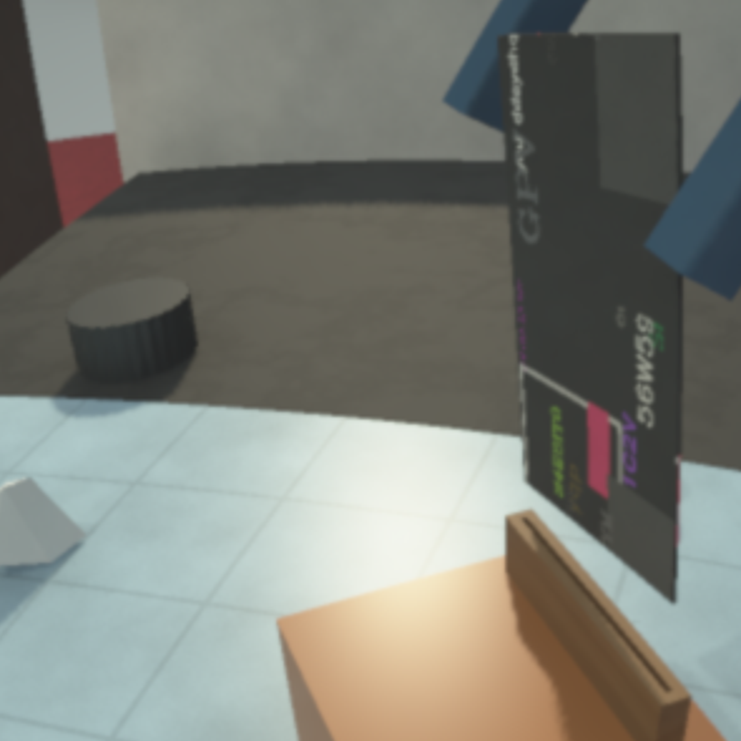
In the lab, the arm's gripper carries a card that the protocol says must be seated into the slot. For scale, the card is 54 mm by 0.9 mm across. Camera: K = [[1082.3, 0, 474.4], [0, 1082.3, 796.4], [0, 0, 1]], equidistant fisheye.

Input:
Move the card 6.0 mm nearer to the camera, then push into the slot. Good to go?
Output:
Not yet. Tilt the card's back end 4° to the right and 8° nearer to the camera, pivoting on its tip. Then make that move, and push it straight in.
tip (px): [592, 536]
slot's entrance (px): [590, 595]
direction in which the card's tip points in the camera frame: [0.07, 0.76, 0.65]
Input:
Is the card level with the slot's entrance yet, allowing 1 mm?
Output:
no
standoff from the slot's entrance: 8.7 mm
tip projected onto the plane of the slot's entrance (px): [589, 575]
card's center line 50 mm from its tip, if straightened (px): [607, 269]
